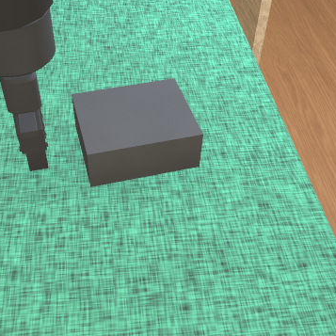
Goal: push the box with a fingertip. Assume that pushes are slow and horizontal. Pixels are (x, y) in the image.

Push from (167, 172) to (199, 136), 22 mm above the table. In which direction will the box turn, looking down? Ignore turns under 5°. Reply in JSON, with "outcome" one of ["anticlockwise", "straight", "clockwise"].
{"outcome": "anticlockwise"}
